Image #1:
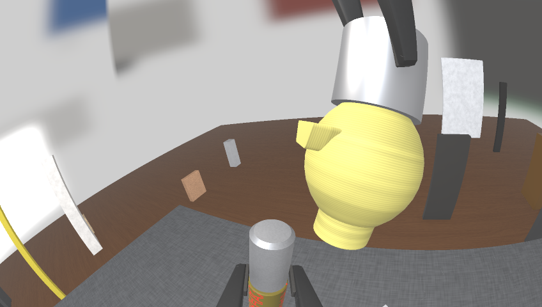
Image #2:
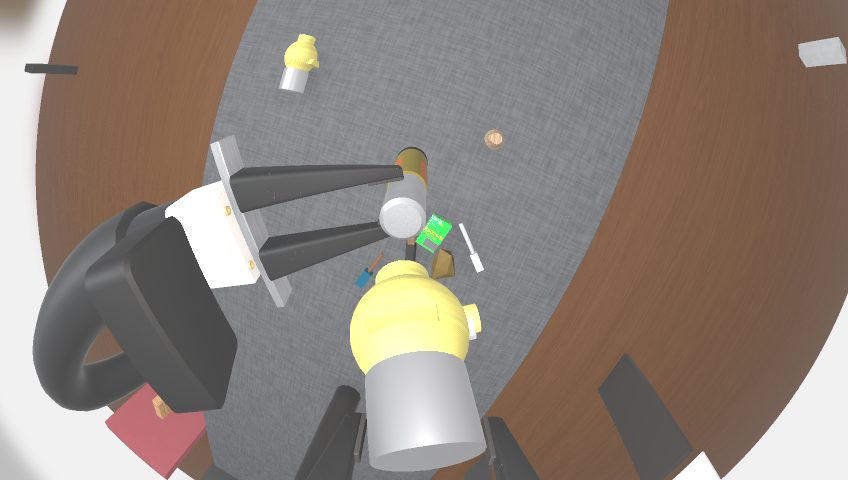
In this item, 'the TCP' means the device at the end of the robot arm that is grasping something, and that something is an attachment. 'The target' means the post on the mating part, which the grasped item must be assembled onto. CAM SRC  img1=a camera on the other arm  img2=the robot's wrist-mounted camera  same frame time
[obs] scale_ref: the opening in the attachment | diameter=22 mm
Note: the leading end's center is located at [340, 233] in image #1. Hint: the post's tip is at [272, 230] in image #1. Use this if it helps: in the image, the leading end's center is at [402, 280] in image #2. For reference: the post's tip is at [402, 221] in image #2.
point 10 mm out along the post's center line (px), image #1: [274, 211]
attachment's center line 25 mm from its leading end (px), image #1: [359, 178]
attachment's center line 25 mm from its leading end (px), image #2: [407, 322]
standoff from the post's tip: 2.5 mm
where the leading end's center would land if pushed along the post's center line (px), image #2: [402, 277]
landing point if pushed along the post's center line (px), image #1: [339, 237]

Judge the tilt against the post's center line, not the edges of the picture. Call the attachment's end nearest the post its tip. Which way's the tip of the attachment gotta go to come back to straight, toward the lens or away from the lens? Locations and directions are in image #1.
Away

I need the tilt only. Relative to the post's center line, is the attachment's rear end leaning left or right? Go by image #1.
right

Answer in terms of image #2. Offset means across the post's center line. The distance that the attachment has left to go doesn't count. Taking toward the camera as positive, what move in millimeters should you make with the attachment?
29.2 mm
